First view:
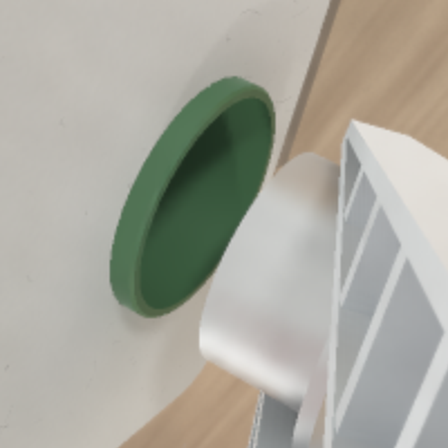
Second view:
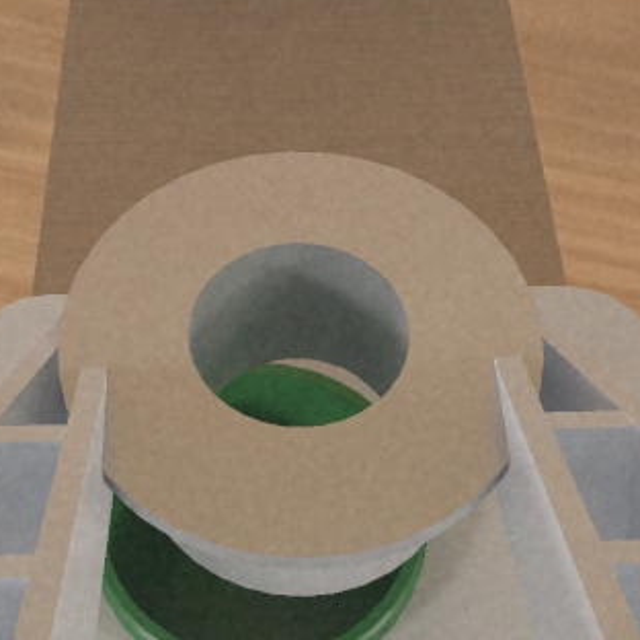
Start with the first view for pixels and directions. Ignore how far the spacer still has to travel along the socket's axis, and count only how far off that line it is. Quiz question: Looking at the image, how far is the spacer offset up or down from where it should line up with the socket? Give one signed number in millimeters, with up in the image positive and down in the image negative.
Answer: -2.7 mm

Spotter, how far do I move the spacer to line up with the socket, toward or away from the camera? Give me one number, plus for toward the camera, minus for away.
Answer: +3.3 mm
